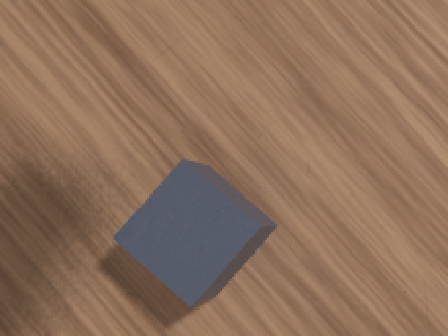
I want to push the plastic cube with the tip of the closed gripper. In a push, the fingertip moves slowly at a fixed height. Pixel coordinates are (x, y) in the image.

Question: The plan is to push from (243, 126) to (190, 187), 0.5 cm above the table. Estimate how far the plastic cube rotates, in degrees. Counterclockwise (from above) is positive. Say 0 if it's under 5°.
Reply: 36
